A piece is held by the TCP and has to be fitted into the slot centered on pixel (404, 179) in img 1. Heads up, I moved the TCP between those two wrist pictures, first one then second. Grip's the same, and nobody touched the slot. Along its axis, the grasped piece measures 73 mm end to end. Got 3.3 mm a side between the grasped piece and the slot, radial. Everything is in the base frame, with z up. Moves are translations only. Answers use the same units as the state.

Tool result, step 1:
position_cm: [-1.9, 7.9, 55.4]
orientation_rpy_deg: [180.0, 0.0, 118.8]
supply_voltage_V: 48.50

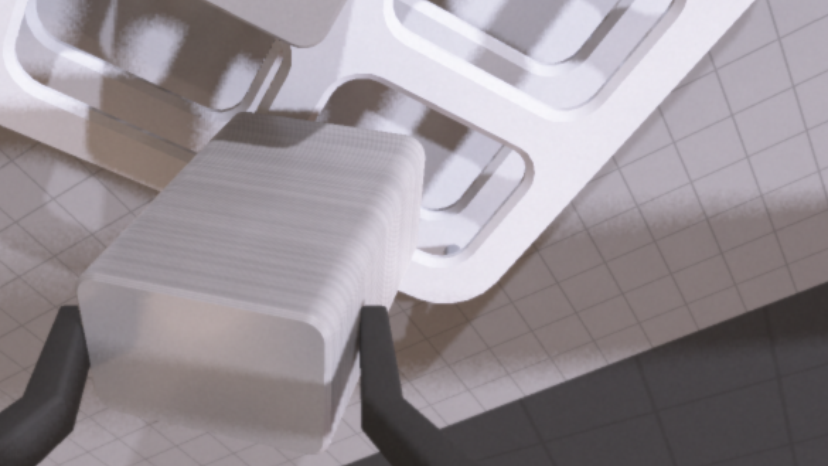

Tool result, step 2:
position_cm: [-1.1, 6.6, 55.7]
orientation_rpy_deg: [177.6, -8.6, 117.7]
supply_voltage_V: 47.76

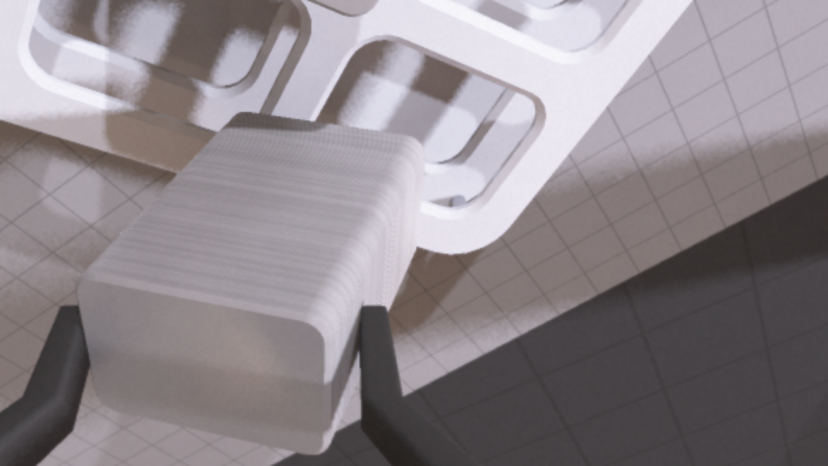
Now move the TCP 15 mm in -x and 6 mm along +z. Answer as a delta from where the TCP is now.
[-1.5, 0.0, 0.6]
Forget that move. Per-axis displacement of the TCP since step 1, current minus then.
[0.8, -1.3, 0.3]
